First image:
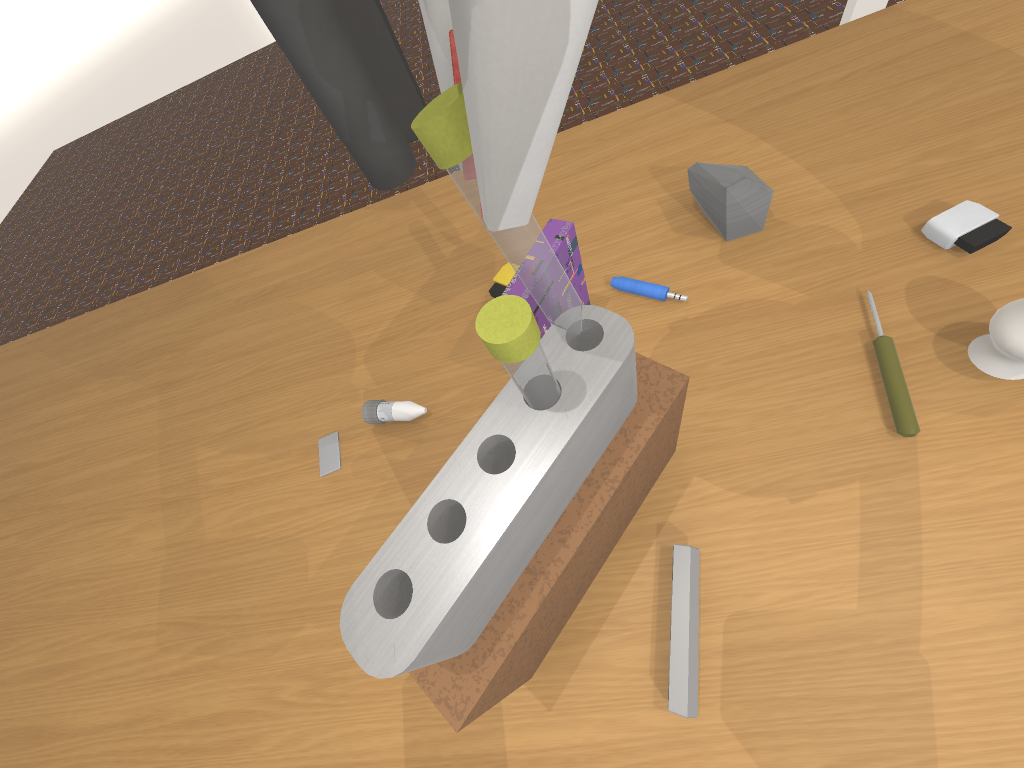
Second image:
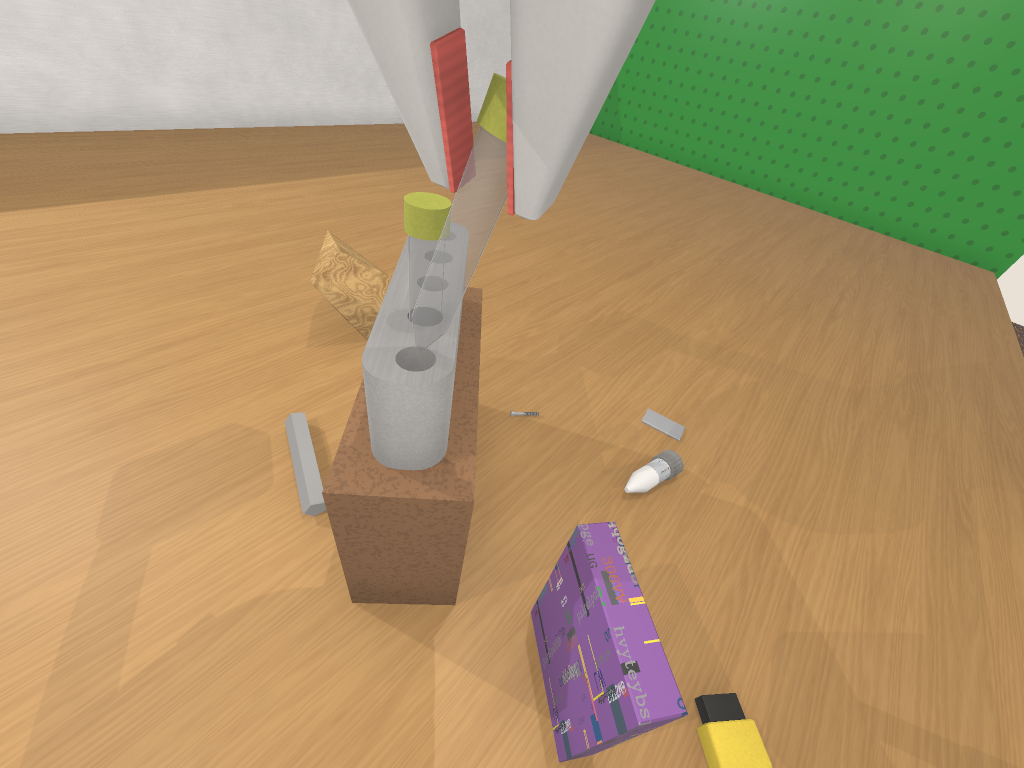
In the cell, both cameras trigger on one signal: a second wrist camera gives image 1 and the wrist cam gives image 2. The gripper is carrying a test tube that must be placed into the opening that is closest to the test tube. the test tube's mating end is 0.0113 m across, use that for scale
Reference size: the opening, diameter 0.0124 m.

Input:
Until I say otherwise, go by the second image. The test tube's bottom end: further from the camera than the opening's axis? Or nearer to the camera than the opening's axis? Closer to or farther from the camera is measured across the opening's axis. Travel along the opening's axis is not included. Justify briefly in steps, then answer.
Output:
The second image: bottom at (420, 347), opening at (415, 358)
The first image: bottom at (577, 331), opening at (584, 334)
Let g be the gap along the axis, d the offset away from the second image's camera, and s the offset to the right in the second image
s ≈ 1.2 mm
In the second image it looks 3.4 mm out along the axis: 0.77 g + 0.64 d = 3.4
In the first image it looks 1.6 mm out along the axis: 0.56 g - 0.66 d + 0.51 s = 1.6
Solving: g = 3.3 mm, d = 1.3 mm
=> further

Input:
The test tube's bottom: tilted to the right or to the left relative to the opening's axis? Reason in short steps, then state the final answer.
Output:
Bottom at (420, 347)
50 mm back along its center line: (482, 192)
If it were straight, that would be at (422, 174)
The difference has a component of 61.2 px to the right
At about 4.35 px/mm, that's 61.2 / 4.35 = 14.1 mm
Its upper end leans asin(14.1 / 50) = 16° that way, so its bottom points to the left
=> left

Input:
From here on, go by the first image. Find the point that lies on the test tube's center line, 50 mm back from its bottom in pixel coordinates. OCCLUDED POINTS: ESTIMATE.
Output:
(495, 198)

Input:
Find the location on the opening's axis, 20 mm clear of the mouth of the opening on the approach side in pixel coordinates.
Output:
(575, 296)

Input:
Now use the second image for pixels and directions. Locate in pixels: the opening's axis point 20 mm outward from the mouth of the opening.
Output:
(416, 303)

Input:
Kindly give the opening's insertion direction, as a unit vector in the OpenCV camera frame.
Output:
[-0.16, 0.73, 0.66]

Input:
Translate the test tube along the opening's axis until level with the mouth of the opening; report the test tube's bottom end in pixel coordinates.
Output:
(420, 355)

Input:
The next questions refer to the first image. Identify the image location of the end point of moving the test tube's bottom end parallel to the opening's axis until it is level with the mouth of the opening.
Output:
(579, 337)

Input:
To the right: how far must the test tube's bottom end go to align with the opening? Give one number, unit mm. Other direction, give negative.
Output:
1.8

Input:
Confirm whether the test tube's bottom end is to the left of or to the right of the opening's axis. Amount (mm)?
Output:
left, 1.8 mm
